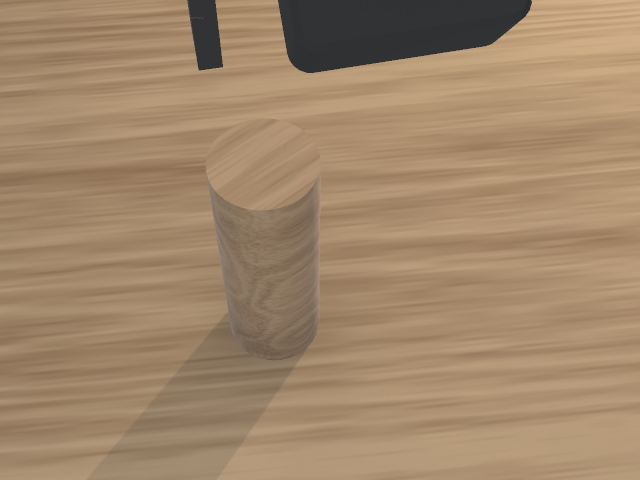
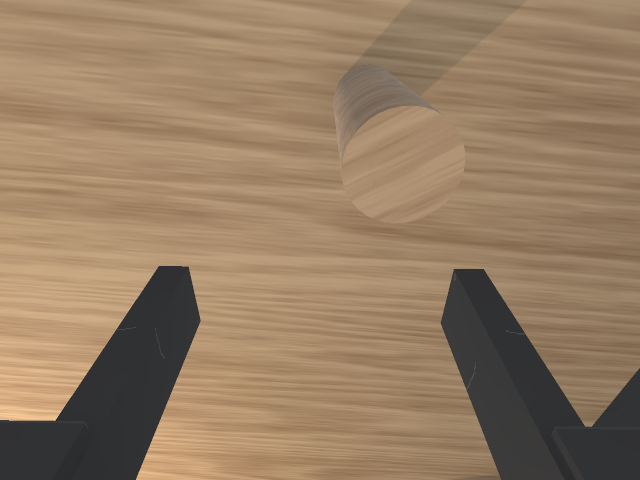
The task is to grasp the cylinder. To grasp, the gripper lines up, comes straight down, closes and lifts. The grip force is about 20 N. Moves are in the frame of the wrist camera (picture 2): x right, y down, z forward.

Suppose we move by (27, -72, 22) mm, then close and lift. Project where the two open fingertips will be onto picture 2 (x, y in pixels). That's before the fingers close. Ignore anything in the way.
(298, 68) and (502, 70)

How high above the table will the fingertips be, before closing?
89 mm

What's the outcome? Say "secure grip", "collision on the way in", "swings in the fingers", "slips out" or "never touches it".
slips out
